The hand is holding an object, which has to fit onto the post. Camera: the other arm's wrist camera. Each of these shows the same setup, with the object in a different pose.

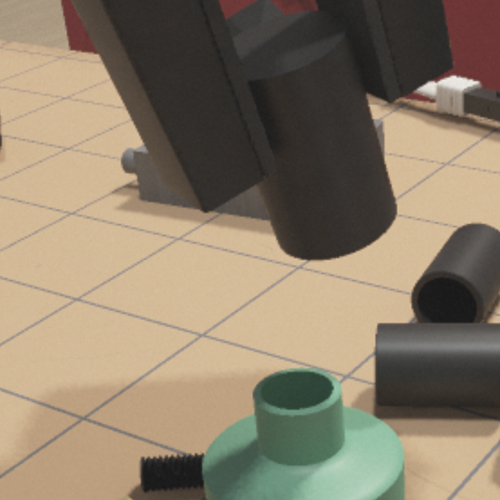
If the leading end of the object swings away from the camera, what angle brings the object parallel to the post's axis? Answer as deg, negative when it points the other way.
-8
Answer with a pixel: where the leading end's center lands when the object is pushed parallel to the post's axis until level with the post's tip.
(345, 360)

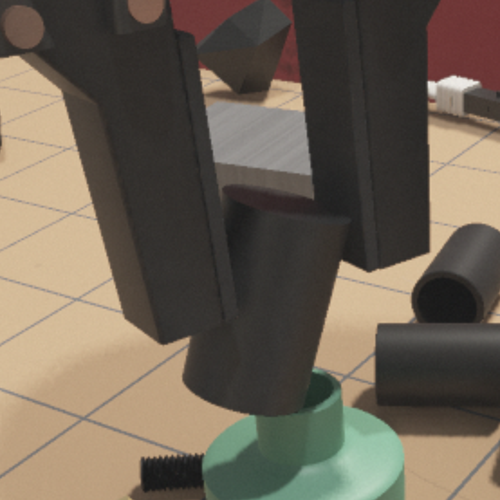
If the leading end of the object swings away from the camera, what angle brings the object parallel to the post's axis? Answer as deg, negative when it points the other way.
10
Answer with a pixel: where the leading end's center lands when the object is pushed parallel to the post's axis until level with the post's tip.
(245, 410)

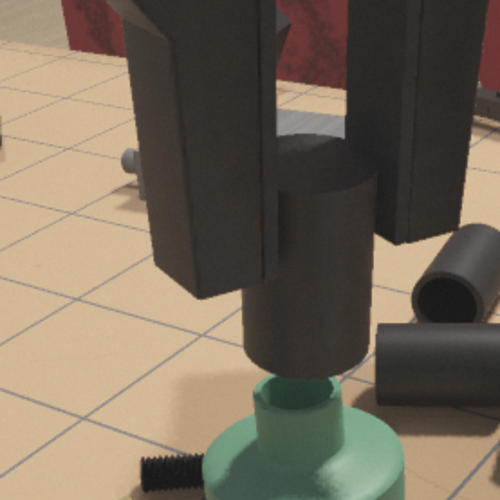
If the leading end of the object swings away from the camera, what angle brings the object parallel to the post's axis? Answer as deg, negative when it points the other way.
-4
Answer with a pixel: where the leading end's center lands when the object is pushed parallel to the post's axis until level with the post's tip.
(310, 401)

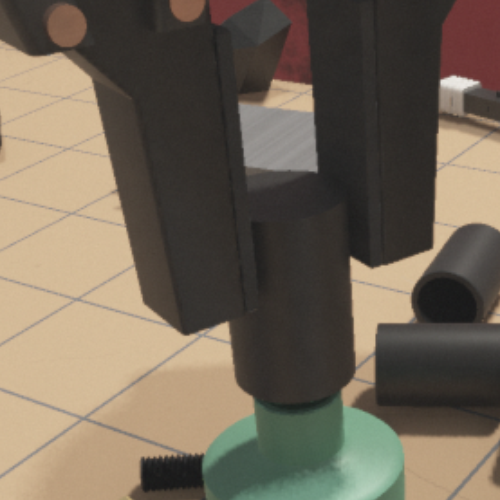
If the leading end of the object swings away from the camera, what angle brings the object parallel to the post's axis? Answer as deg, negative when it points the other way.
0
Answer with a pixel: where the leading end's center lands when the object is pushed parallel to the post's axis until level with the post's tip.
(297, 389)
